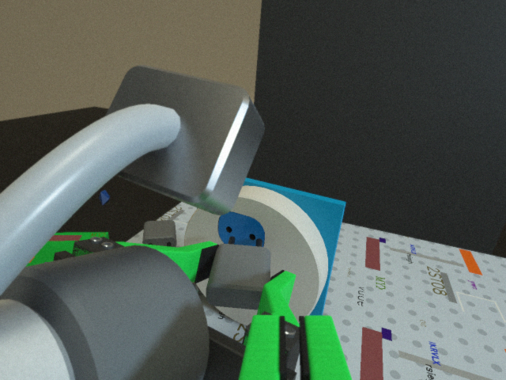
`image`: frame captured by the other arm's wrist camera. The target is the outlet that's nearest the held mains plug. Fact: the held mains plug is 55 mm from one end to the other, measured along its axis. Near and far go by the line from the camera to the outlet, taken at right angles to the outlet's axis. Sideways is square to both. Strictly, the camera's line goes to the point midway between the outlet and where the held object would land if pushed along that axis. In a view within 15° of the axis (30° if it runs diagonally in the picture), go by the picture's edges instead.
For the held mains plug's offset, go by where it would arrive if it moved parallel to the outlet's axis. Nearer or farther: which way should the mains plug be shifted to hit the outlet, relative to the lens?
Farther

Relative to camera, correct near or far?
Far

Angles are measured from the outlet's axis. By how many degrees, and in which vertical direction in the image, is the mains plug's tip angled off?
21° up

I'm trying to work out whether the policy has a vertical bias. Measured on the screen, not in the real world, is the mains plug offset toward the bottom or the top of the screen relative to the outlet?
Bottom

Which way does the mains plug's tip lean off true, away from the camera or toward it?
Away

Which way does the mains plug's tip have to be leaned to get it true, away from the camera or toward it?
Toward
